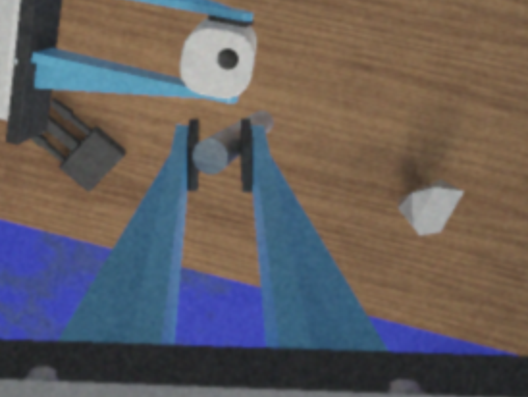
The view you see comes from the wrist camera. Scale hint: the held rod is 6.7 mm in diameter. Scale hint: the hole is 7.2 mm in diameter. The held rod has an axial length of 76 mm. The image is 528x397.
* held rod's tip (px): (262, 121)
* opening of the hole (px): (227, 59)
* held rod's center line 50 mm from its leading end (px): (233, 141)
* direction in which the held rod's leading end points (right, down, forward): [0.27, -0.03, 0.96]
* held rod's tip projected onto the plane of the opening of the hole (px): (263, 104)

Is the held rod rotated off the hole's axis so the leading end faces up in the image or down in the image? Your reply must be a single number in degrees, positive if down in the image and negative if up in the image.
10

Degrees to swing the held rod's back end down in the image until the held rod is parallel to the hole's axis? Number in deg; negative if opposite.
10

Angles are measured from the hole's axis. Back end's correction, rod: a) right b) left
a

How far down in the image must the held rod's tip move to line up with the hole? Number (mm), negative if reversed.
-14.4
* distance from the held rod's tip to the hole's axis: 18.6 mm
